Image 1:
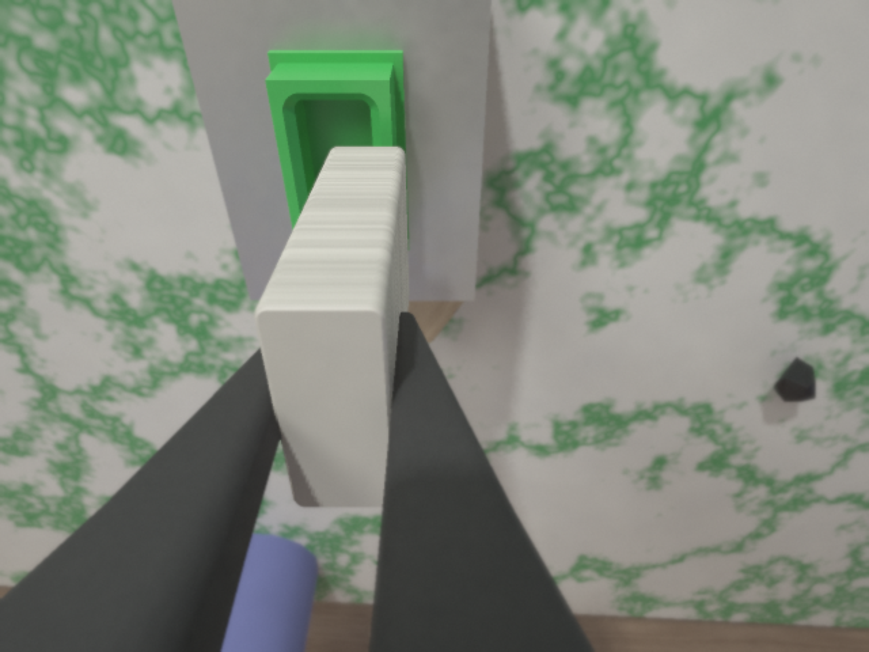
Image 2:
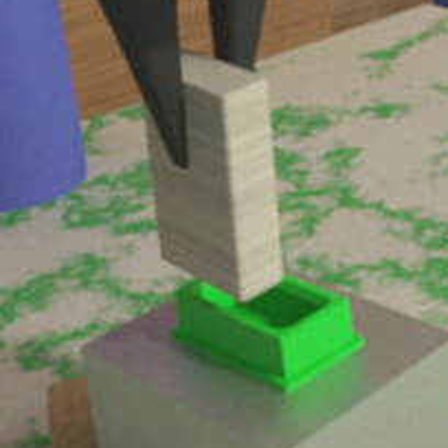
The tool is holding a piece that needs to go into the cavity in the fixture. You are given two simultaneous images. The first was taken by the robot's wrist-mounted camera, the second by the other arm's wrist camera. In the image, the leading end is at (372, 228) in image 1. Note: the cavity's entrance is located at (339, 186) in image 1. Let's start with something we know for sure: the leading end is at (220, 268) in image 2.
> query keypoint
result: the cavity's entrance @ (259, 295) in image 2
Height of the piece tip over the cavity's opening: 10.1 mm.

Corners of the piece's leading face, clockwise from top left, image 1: (331, 148), (403, 148), (407, 297), (346, 297)
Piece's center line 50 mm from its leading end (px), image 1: (341, 381)
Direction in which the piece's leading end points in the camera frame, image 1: [0.00, -0.57, 0.82]
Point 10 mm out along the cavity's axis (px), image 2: (254, 262)
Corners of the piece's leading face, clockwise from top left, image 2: (160, 258), (200, 237), (282, 280), (242, 303)
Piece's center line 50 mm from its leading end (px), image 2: (203, 99)
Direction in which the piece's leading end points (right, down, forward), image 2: [0.03, 0.94, 0.35]
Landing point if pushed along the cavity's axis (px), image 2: (225, 302)
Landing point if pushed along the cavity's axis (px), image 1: (376, 206)

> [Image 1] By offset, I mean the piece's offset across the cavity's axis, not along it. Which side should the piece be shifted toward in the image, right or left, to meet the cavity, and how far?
Left, 9.0 mm

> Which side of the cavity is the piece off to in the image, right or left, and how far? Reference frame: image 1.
Right, 9.0 mm

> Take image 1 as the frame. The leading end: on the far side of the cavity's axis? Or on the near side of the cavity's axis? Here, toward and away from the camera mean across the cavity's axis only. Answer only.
Far side

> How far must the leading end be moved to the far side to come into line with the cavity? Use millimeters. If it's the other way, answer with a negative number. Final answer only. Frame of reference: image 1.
-2.4

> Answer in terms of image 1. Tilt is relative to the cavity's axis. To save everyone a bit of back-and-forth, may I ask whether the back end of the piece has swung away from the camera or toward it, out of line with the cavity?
Toward

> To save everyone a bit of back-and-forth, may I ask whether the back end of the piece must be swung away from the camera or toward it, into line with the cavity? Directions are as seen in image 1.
Away

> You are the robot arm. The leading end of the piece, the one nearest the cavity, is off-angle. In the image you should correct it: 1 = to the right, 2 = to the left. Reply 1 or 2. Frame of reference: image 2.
1

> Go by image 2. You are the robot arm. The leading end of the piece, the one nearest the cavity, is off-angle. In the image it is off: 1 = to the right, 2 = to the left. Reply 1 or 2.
2
